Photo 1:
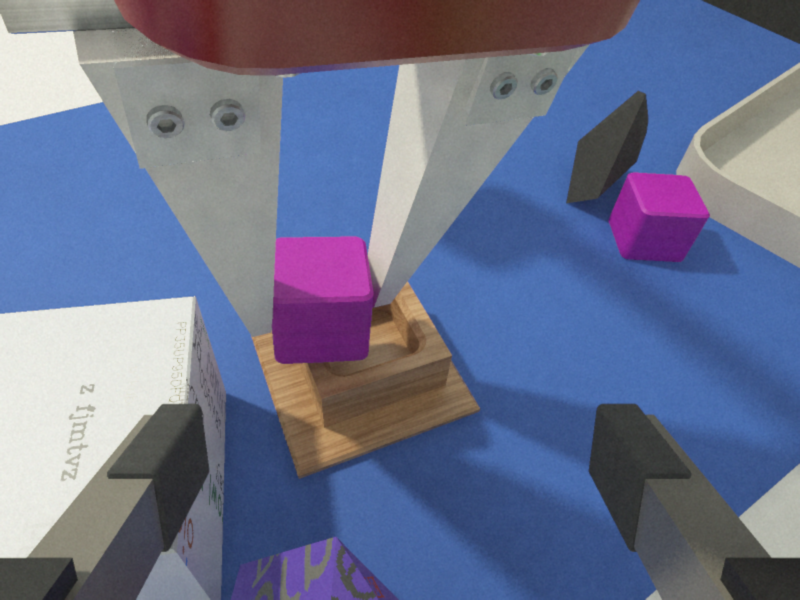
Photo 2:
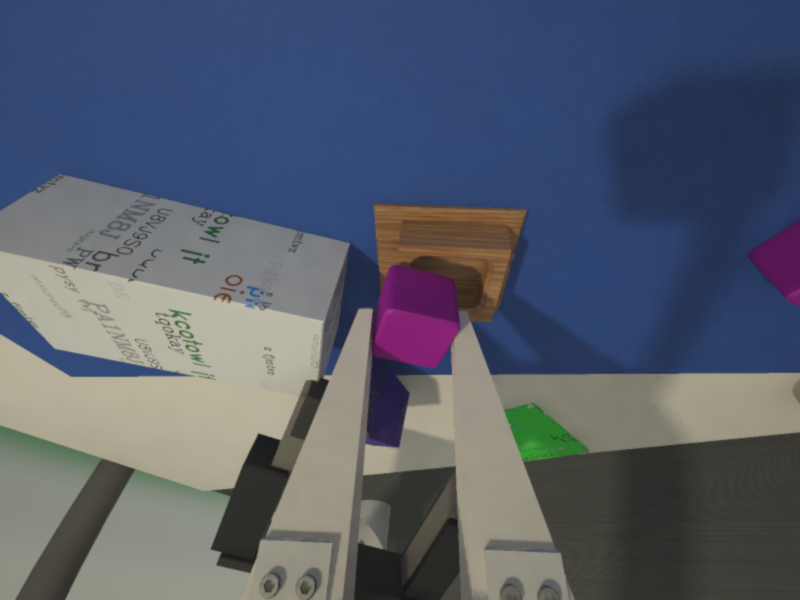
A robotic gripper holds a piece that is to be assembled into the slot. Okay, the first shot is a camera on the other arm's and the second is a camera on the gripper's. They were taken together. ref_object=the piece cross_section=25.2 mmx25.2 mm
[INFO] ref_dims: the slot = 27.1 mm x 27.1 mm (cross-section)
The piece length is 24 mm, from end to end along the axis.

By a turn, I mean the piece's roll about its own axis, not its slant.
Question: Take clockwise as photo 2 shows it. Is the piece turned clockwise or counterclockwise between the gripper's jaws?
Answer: Clockwise
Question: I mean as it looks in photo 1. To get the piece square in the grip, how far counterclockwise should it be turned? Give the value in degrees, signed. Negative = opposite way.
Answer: 16
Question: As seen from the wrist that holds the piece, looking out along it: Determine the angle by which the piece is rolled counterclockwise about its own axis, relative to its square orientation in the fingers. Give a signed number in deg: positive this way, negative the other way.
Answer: -16
